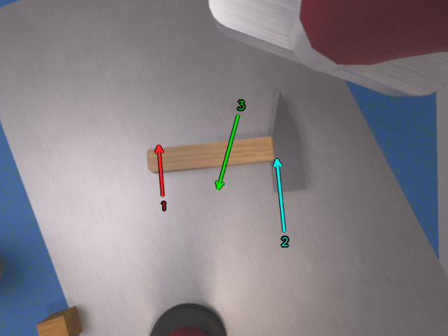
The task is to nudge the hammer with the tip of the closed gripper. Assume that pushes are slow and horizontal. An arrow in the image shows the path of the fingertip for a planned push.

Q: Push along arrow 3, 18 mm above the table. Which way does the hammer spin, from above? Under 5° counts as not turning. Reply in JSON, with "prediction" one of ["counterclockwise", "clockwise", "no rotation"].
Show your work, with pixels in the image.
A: The push goes from [238, 115] to [218, 188].
In the image, it goes mostly down.
The center of mass is at [278, 151].
The push's line passes left of the center of mass.
Pushing down, left of the center of mass, turns it counterclockwise.
Answer: {"prediction": "counterclockwise"}
